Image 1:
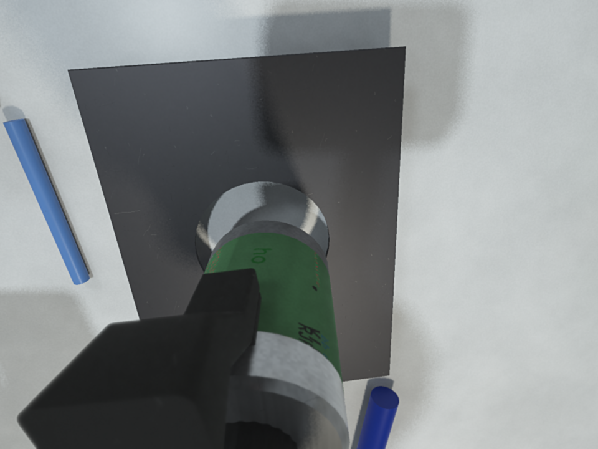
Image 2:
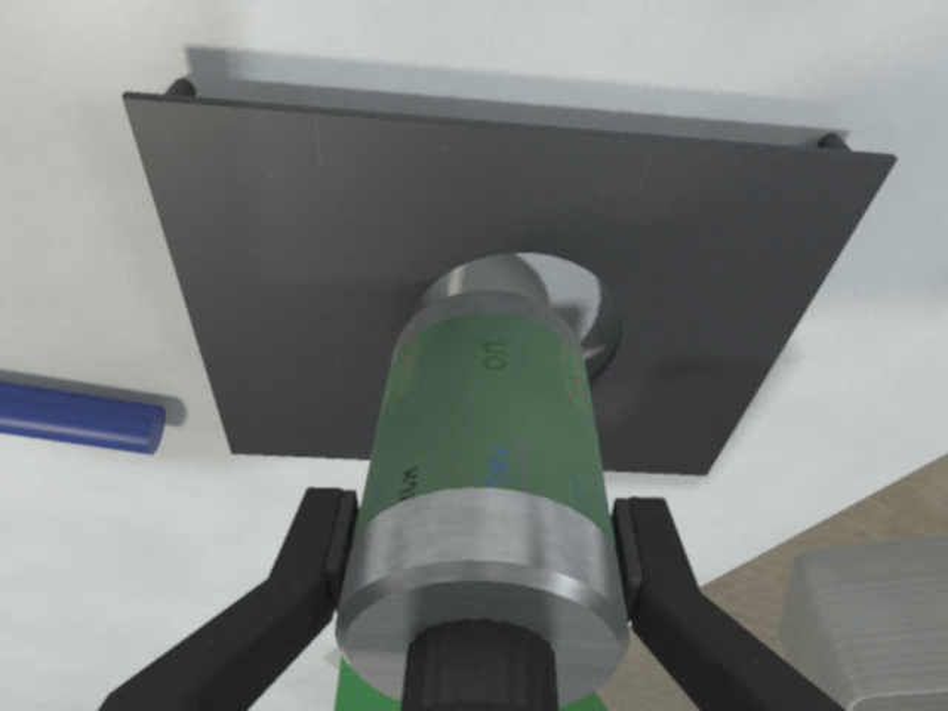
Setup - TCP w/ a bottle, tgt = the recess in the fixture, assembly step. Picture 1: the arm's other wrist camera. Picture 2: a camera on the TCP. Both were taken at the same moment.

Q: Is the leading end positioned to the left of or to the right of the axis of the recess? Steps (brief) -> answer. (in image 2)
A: Leading end at [488, 365], recess at [515, 340]
Gap along the axis ≈ 8.9 mm
Pushed straight in, it lands at [487, 342]
Its miss has a component of 27.7 px to the left
Scale that way ≈ 3.7 px/mm
Offset = 27.7 / 3.7 = 7.5 mm
So: Left
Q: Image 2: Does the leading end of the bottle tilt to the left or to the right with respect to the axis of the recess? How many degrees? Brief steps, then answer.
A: Leading end at [488, 365]
50 mm back along its center line: [484, 524]
If it were straight, that would be at [493, 540]
The difference has a component of 7.7 px to the left
At about 4.95 px/mm, that's 7.7 / 4.95 = 1.6 mm
Its rear end leans asin(1.6 / 50) = 2° that way, so its leading end points to the right
So: Right, 2°
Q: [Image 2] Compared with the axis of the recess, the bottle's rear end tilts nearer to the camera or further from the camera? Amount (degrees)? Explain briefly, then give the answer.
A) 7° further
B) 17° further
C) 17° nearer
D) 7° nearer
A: If it were straight, the bottle would be seen about 46° from end-on
It's seen about 39° from end-on
Its rear end leans 46 - 39 = 7° nearer to the camera, so its leading end points further from the camera
So: D
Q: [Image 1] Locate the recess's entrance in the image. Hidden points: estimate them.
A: [263, 245]
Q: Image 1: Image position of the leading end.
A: [269, 270]
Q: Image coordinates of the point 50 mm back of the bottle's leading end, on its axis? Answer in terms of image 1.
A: [258, 366]
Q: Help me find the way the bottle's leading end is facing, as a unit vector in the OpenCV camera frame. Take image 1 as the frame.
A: [0.00, -0.46, 0.89]
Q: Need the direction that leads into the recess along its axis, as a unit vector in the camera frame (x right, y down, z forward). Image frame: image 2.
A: [-0.01, -0.71, 0.71]
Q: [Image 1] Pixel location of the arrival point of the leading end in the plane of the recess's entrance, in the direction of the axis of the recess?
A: [268, 260]
